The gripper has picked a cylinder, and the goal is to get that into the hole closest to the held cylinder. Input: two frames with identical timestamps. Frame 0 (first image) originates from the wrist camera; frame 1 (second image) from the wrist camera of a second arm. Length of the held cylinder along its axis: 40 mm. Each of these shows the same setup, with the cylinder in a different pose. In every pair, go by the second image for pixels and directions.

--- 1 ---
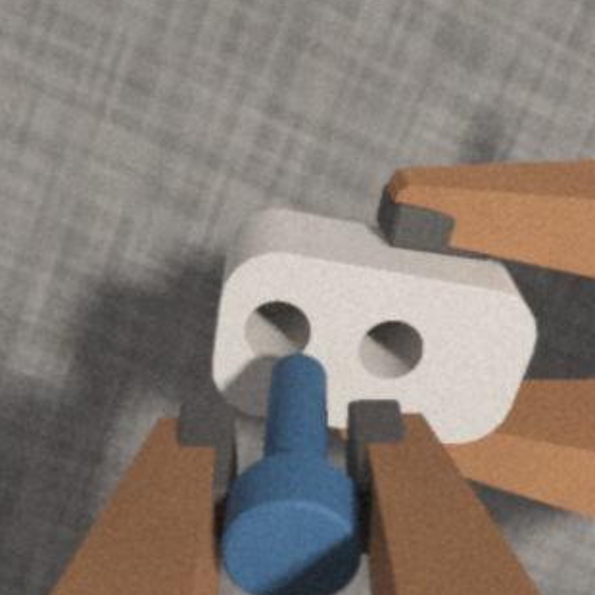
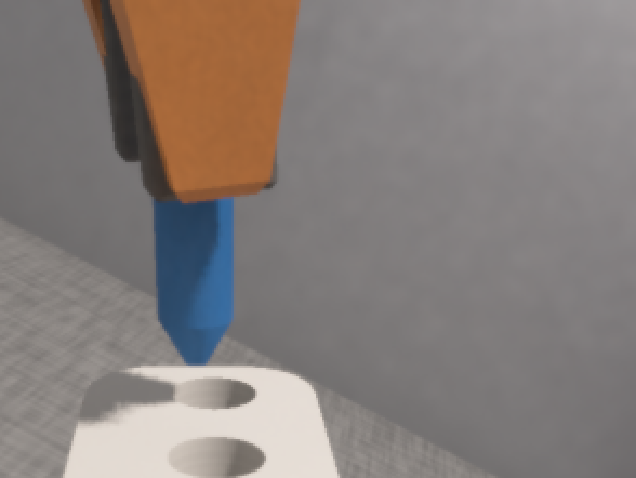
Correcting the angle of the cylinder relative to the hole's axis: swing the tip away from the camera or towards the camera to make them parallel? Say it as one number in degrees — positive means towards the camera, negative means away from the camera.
-2
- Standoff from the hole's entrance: 4.3 mm

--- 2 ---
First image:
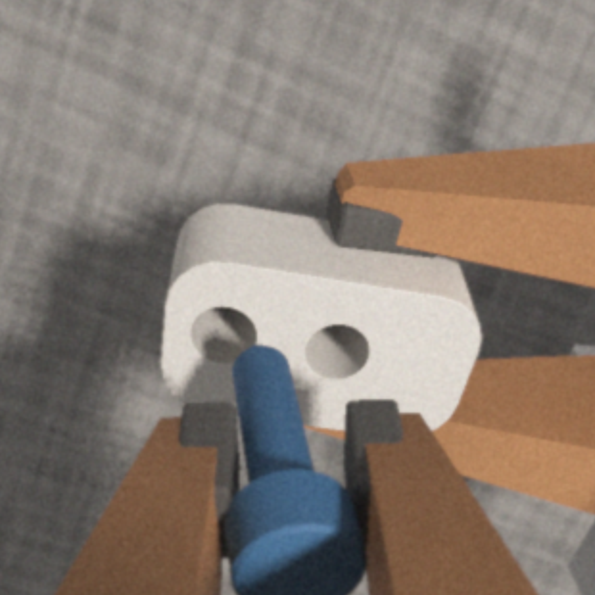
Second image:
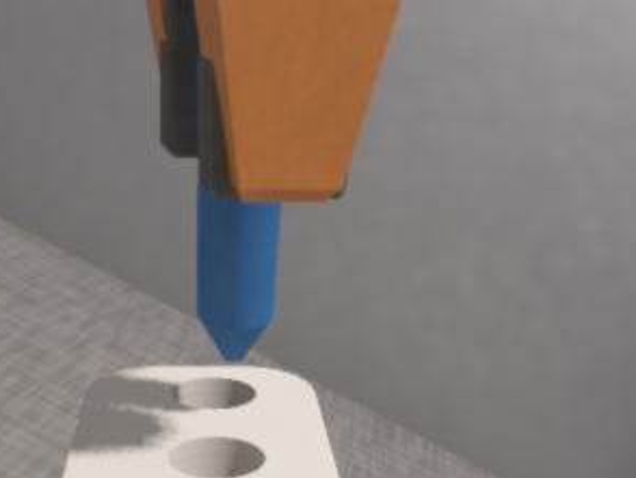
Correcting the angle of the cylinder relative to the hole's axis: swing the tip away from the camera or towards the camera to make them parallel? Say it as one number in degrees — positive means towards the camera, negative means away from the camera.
7
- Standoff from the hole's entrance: 5.4 mm
